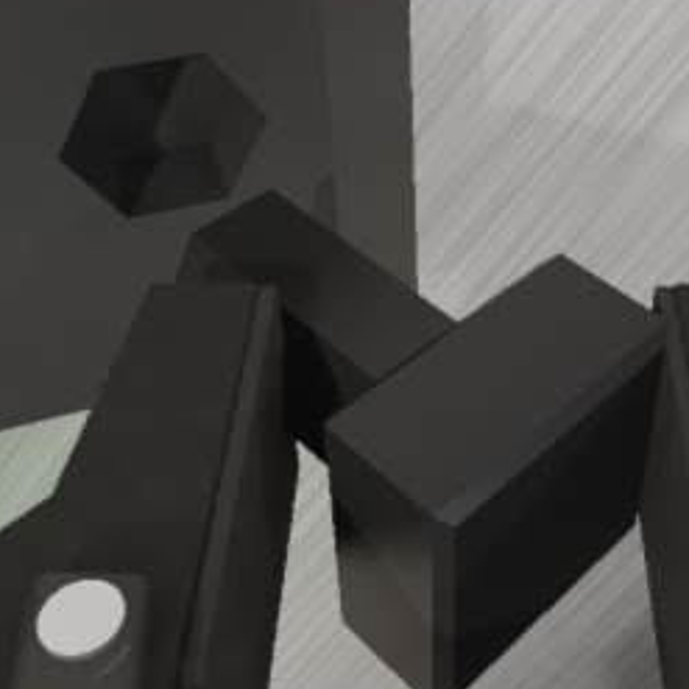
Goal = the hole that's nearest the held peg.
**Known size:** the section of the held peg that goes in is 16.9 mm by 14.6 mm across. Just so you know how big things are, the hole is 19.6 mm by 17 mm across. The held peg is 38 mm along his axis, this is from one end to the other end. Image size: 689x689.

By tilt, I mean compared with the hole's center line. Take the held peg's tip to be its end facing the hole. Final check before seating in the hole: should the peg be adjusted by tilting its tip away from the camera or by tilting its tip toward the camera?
It should be adjusted by tilting its tip 4° away from the camera.
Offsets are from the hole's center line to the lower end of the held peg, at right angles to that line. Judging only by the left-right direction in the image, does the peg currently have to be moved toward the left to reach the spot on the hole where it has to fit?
Yes
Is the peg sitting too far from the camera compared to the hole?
Yes
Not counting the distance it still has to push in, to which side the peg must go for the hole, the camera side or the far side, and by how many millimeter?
To the camera side, 6 mm.
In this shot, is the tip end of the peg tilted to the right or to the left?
It's tilted to the left.
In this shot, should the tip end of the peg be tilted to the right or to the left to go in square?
It should be tilted to the right.
